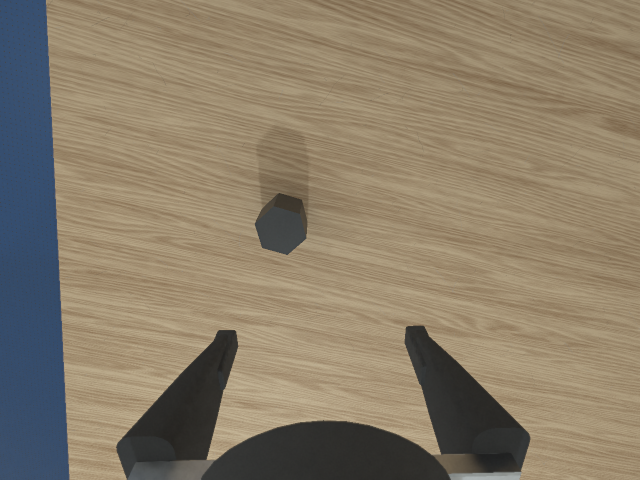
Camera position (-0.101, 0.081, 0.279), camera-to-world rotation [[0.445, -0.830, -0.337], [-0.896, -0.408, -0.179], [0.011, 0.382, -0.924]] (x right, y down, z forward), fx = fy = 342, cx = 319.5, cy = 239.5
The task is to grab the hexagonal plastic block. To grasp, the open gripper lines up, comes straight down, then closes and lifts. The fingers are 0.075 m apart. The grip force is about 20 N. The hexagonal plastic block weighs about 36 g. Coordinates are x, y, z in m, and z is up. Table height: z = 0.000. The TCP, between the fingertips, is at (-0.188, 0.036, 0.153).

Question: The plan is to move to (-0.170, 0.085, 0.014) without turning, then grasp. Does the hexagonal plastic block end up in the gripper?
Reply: No
